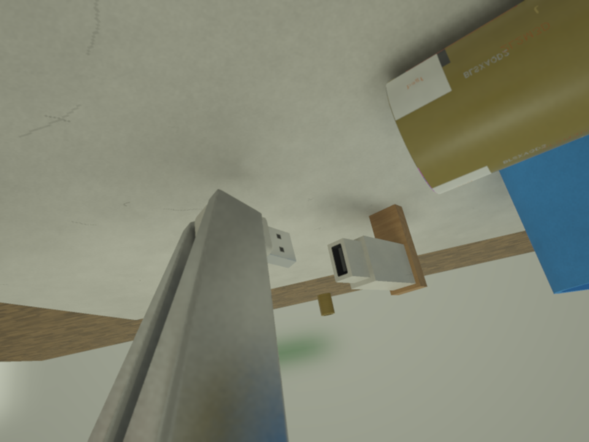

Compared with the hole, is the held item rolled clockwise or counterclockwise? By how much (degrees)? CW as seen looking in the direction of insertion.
13° counterclockwise
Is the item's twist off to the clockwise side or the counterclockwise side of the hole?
counterclockwise
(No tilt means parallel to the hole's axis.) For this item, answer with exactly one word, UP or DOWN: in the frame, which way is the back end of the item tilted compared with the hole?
UP
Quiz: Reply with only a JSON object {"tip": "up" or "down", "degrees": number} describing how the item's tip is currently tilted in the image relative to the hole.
{"tip": "down", "degrees": 6}
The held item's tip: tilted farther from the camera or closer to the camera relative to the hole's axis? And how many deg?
8° closer
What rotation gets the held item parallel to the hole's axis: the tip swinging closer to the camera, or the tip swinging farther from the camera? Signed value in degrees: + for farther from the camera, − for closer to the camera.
+8
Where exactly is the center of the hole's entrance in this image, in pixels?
[339, 259]
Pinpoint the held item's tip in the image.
[289, 250]
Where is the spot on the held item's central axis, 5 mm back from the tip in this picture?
[277, 247]
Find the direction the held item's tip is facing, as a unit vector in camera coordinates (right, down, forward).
[0.75, 0.26, 0.60]
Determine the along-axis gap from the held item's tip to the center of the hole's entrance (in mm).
29
